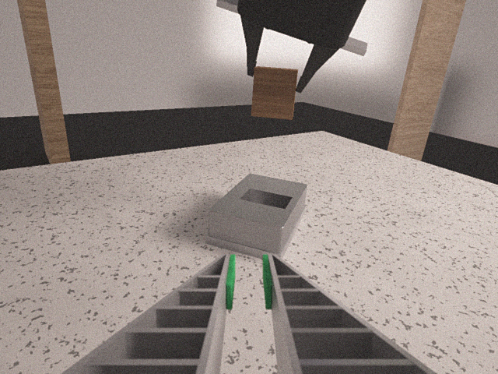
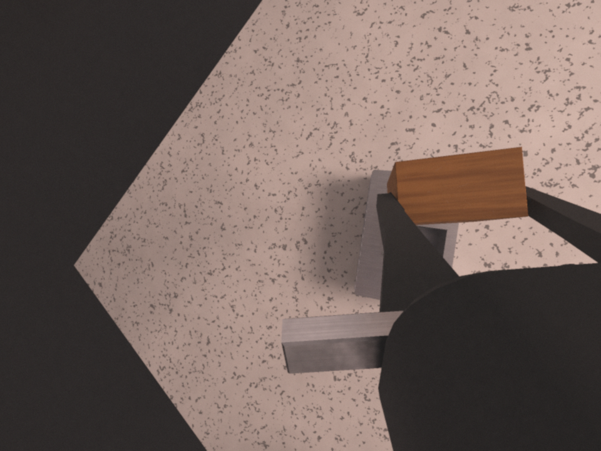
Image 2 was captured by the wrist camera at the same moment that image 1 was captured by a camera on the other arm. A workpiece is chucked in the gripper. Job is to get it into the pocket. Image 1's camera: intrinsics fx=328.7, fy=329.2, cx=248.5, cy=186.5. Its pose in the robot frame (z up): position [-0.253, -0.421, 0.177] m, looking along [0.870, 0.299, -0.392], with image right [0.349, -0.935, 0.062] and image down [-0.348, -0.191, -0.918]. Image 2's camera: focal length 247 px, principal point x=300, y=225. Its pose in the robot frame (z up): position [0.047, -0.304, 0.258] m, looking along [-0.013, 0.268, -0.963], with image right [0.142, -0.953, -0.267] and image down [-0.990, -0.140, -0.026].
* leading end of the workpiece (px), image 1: x=272, y=115
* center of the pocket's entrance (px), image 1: x=266, y=198
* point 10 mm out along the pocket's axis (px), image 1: x=267, y=189
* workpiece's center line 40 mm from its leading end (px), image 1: x=276, y=73
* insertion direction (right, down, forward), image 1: [-0.06, 0.92, 0.39]
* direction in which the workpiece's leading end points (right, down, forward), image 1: [-0.06, 0.92, 0.39]
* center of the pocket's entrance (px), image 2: x=412, y=243
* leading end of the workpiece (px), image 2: x=428, y=202
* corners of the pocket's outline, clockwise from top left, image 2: x=385, y=221, x=447, y=229, x=441, y=267, x=380, y=257
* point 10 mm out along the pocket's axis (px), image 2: x=414, y=244
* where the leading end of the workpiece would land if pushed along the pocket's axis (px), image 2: x=406, y=213
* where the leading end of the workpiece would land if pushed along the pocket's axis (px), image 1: x=266, y=188
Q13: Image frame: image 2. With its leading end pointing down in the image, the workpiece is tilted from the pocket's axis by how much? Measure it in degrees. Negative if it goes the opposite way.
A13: 0
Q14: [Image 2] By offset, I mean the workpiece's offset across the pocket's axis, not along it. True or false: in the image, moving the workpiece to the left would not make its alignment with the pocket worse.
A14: False
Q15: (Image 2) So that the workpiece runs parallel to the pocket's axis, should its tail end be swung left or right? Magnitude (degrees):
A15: 0 degrees
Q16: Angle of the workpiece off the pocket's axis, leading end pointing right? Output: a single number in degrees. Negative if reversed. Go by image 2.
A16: 0
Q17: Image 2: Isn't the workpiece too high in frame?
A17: Yes
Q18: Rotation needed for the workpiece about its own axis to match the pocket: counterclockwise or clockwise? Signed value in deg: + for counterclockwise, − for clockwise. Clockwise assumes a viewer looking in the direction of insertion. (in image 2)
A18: -11
